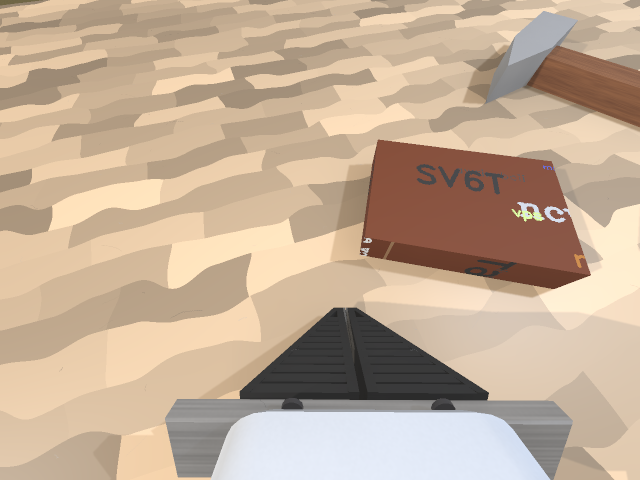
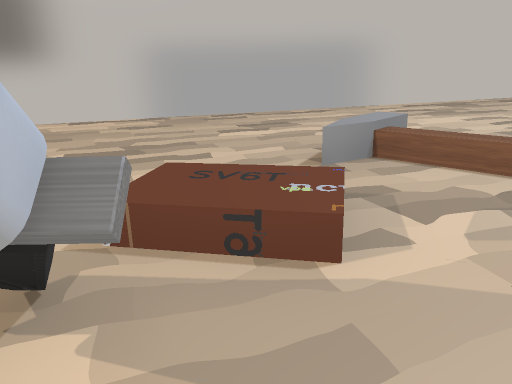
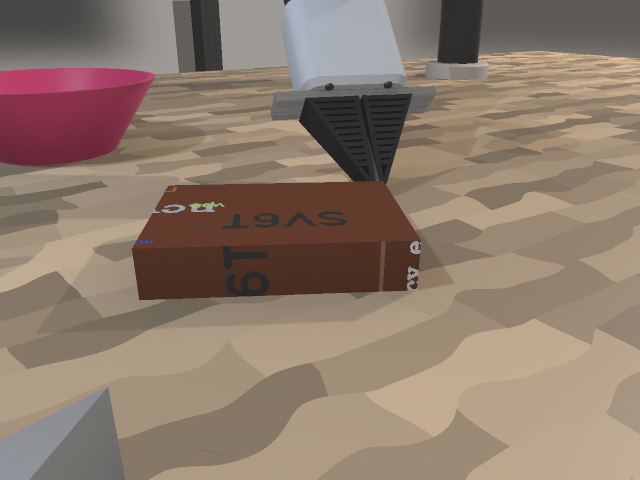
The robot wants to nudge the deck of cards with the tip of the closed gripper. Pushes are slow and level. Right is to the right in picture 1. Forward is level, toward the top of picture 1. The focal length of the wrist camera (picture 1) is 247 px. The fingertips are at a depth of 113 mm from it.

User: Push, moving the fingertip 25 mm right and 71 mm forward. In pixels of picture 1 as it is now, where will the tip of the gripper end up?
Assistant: [381, 195]

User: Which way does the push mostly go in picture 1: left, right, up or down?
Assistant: up

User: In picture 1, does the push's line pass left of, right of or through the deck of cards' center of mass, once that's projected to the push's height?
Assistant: Left of it

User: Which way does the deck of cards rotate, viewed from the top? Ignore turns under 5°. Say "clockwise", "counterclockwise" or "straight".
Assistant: clockwise
